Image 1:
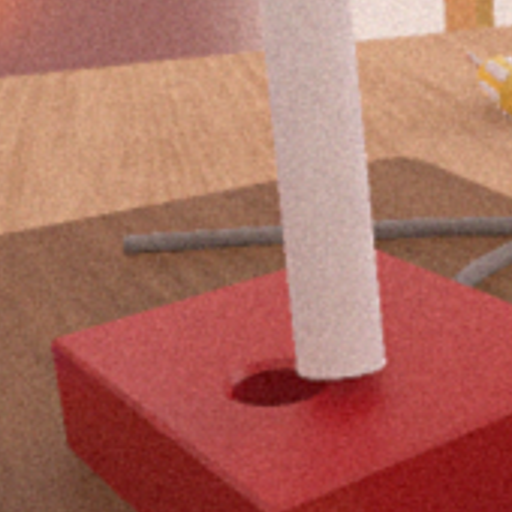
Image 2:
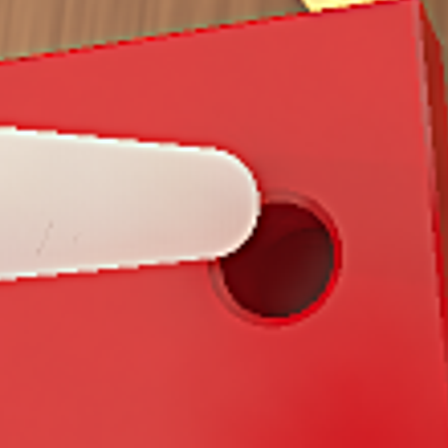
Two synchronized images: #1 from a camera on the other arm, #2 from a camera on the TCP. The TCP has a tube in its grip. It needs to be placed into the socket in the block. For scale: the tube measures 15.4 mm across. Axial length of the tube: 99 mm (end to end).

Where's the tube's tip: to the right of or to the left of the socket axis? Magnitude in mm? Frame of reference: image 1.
Right, 11.4 mm
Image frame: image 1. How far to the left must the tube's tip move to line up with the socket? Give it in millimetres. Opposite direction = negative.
11.4
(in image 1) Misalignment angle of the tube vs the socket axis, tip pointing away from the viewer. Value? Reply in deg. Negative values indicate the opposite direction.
-13
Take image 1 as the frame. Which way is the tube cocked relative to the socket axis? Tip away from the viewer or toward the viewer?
Toward
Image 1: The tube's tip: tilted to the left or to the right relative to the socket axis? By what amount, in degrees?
Right, 1 degree
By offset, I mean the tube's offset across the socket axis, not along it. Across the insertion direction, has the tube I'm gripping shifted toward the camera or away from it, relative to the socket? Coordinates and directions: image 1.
It has shifted toward the camera.
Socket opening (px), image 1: (277, 381)
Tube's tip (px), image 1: (341, 367)
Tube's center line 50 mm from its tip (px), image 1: (313, 80)
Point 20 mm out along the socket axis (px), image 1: (266, 276)
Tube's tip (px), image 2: (207, 203)
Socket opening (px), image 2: (274, 257)
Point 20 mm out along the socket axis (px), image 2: (232, 230)
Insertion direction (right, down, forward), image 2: [0.26, 0.21, 0.94]
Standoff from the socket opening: 2.8 mm
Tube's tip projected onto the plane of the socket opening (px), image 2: (213, 207)
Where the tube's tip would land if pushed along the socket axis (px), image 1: (342, 381)
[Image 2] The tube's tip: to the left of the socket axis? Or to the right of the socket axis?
Left
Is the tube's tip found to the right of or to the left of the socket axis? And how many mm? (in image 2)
Left, 8.9 mm
